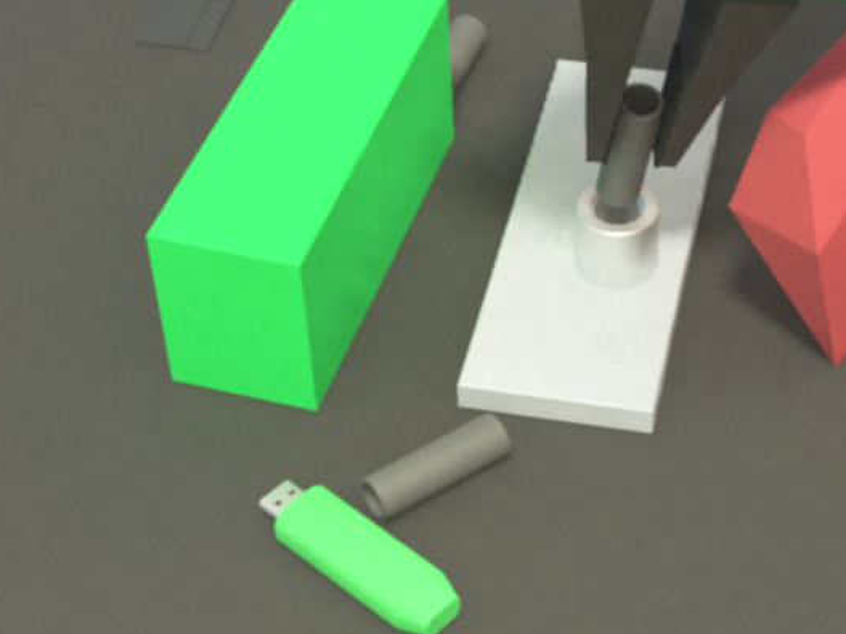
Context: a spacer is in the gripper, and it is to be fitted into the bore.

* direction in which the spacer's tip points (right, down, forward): [-0.09, 0.50, 0.86]
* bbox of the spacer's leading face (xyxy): [595, 170, 640, 207]
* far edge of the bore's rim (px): (617, 190)

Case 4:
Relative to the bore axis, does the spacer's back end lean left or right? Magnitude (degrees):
right, 8°
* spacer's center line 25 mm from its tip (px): (637, 115)
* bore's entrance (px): (617, 205)
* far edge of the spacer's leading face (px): (619, 170)
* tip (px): (618, 189)
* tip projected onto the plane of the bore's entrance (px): (617, 205)
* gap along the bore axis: 4.6 mm

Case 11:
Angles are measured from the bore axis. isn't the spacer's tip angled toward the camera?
no

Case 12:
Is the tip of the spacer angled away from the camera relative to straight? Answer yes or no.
yes
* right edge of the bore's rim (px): (640, 206)
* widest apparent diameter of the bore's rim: 47 px
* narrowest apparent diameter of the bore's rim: 30 px
